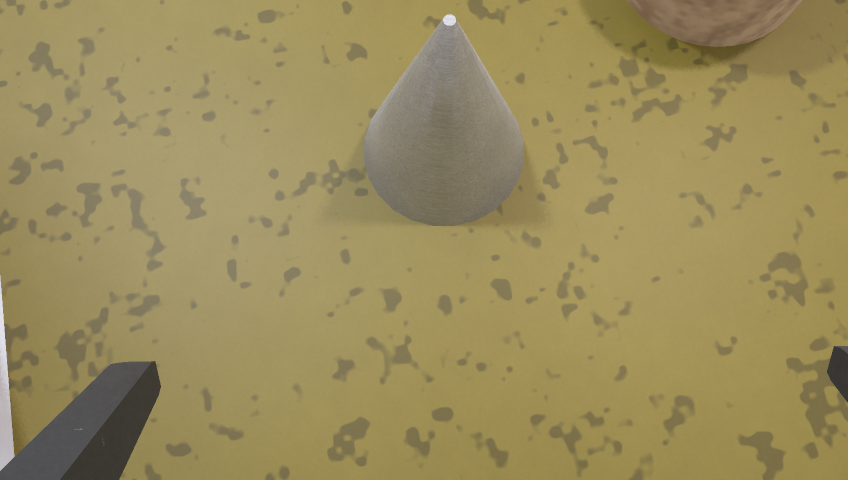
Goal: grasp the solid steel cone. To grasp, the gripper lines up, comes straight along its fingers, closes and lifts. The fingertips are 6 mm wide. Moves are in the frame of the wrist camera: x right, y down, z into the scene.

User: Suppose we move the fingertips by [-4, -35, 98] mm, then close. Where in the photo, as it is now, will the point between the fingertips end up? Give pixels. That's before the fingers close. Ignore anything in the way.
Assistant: [445, 191]

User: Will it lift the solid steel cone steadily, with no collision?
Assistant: No

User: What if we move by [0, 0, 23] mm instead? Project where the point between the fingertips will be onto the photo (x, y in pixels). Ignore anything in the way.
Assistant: [481, 344]

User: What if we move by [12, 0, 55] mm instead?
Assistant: [518, 322]

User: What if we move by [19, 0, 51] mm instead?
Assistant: [551, 325]

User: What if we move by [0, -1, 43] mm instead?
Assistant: [473, 323]

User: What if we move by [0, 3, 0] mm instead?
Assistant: [493, 385]

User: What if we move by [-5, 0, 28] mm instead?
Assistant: [455, 339]
